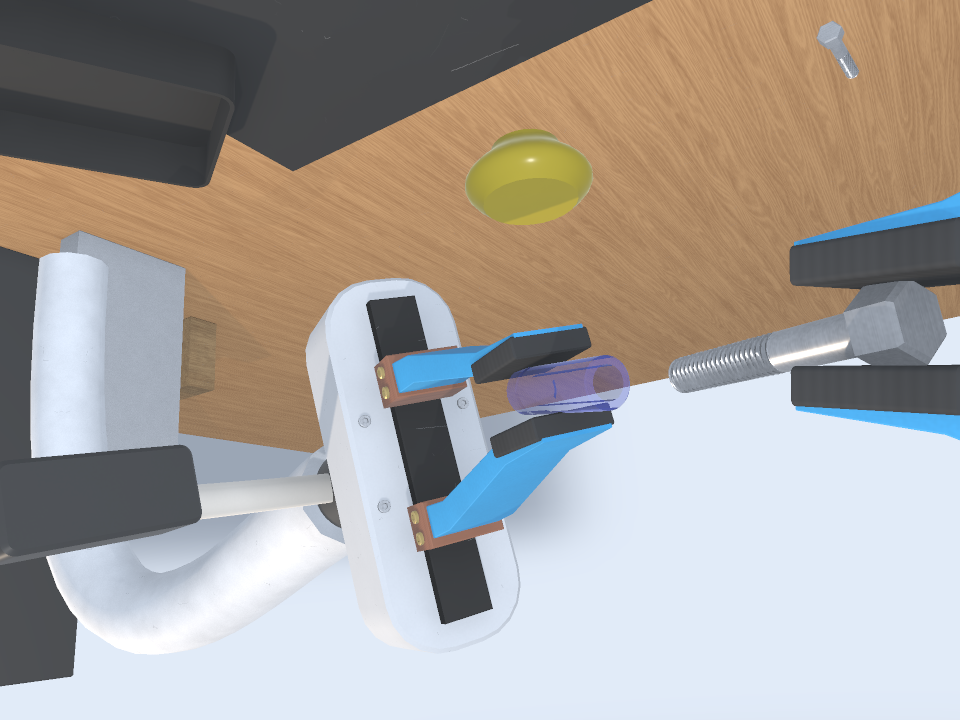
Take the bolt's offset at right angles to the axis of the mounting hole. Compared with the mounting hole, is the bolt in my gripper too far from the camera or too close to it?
It's too close to the camera.
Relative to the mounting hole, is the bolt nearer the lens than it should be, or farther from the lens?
Nearer
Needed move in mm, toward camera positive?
-1 mm
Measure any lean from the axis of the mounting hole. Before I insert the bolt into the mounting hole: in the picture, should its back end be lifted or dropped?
Dropped
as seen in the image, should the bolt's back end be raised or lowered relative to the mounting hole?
it should be lowered.
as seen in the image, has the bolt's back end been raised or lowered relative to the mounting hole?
it's been raised.
